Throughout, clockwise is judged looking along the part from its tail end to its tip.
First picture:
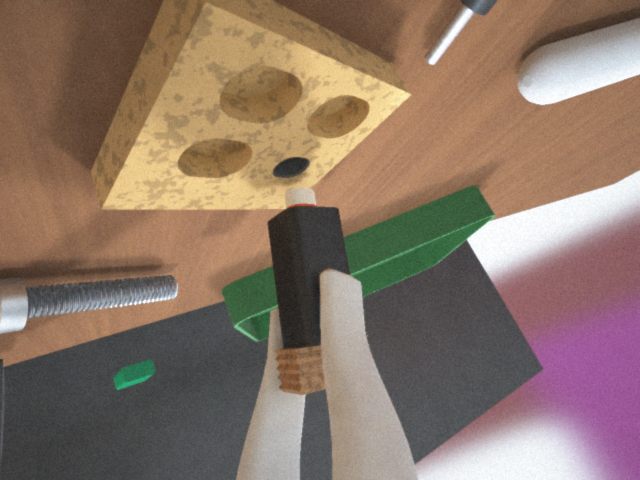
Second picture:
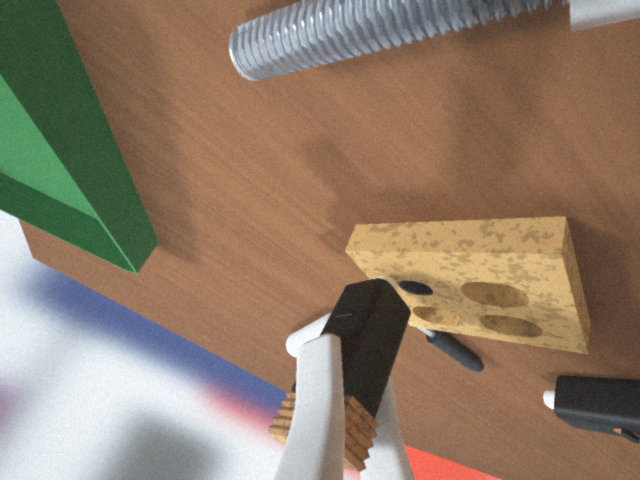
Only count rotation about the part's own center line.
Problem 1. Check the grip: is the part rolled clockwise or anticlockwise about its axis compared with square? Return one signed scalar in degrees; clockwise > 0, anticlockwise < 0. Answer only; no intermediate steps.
-7
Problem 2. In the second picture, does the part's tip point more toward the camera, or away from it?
away
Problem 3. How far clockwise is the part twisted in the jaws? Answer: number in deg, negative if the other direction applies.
-7
